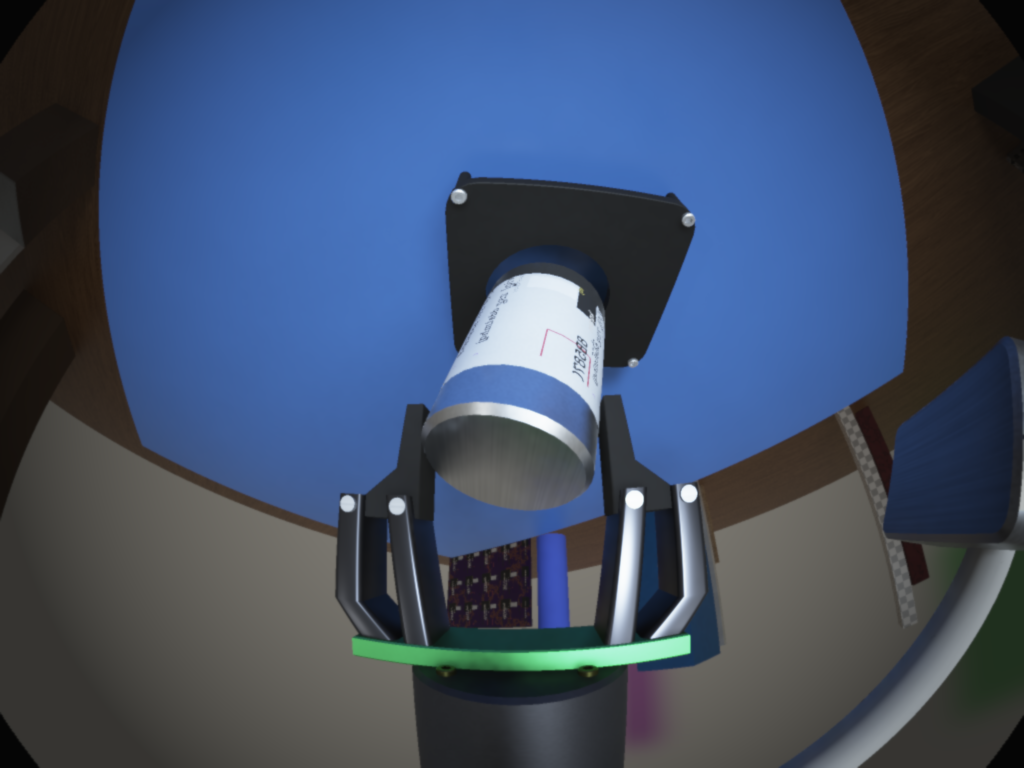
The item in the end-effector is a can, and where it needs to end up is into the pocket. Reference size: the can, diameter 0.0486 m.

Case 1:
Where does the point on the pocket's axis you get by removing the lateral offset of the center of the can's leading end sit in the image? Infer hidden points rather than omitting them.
(549, 316)
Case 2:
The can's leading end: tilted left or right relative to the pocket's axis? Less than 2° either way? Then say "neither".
right
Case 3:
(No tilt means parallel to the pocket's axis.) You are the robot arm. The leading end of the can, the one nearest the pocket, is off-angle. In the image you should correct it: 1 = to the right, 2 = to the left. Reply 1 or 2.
2
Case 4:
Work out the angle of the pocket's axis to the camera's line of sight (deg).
39°
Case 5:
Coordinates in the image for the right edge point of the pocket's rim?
(609, 293)
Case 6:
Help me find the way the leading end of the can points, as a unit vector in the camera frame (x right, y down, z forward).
[0.21, -0.69, 0.69]
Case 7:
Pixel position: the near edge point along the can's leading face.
(542, 264)
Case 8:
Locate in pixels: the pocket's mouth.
(547, 298)
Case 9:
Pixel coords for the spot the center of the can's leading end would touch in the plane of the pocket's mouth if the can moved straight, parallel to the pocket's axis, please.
(544, 296)
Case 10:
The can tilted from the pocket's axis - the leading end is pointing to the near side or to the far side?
far side
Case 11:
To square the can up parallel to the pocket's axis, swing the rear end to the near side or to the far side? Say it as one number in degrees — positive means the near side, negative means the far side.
-9
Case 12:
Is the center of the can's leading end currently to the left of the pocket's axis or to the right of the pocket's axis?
left
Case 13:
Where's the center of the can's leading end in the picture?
(545, 313)
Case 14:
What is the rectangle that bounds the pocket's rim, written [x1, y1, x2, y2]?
[485, 245, 609, 342]
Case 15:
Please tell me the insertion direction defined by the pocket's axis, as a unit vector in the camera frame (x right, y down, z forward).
[0.00, -0.79, 0.62]
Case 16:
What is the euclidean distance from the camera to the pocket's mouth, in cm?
16.7 cm
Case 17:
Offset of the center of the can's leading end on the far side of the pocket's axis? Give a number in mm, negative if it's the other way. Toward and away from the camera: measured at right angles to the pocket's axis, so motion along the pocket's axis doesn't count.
-2
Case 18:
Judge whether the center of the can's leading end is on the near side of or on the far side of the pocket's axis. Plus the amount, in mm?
near side, 2 mm
